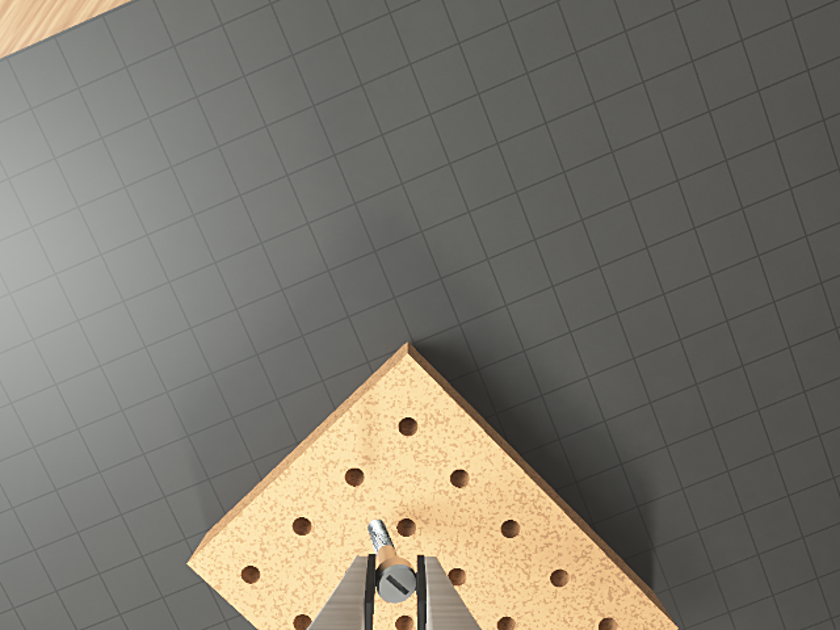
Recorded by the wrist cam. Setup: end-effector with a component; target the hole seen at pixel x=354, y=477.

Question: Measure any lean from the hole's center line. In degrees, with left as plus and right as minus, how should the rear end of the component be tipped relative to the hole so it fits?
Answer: +12°
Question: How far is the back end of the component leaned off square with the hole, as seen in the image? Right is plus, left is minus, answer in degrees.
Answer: 12°
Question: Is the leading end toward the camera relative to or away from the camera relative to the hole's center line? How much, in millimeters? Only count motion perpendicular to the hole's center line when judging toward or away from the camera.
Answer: away, 10 mm
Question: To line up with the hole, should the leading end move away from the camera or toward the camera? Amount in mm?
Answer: toward, 10 mm
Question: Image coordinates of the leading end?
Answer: (376, 527)
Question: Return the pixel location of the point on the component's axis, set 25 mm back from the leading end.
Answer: (394, 575)
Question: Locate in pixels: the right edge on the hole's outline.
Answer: (364, 478)
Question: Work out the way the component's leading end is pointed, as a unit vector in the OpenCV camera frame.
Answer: [-0.22, -0.15, 0.96]
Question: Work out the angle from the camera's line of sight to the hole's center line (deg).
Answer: 21 degrees
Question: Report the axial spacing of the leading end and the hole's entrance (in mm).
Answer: 7 mm
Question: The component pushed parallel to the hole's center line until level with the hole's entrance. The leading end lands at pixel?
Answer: (377, 515)
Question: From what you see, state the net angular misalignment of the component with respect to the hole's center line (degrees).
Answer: 12 degrees
